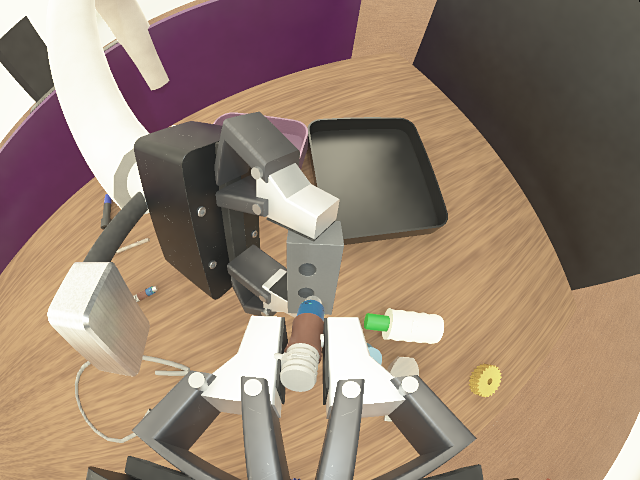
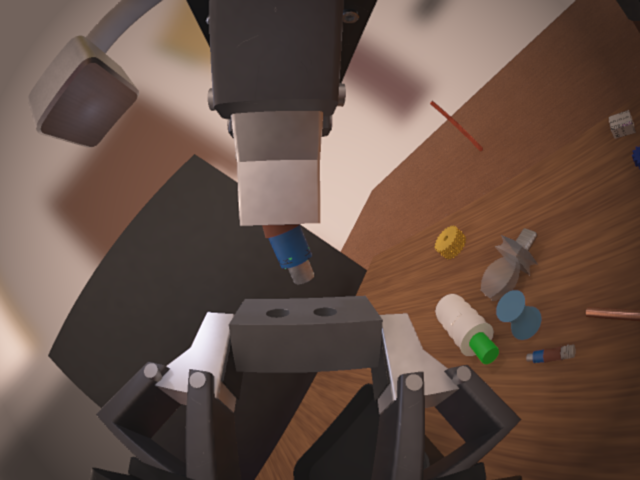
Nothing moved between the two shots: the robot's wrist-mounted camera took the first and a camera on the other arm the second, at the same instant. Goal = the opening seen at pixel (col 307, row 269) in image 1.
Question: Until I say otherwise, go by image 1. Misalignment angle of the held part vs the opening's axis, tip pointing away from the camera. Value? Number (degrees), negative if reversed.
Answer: 20

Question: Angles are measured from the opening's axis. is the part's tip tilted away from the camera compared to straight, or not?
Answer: yes

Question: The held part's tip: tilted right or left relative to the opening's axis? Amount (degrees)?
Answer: 6 degrees right

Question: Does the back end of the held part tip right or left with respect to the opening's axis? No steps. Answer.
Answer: Left

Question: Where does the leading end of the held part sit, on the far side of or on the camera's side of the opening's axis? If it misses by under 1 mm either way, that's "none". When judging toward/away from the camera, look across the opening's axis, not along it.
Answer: Far side

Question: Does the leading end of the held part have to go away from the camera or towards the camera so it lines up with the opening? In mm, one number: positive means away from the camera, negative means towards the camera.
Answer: -8.3
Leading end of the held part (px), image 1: (313, 302)
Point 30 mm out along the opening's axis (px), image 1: (305, 336)
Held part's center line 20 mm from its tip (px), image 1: (307, 333)
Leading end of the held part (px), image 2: (304, 278)
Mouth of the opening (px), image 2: (277, 312)
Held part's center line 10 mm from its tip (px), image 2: (291, 248)
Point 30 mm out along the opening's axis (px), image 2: (272, 209)
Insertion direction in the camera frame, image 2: [0.02, 0.99, 0.14]
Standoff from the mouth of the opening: 9.5 mm
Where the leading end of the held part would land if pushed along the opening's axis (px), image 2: (305, 308)
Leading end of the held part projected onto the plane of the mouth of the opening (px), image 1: (313, 284)
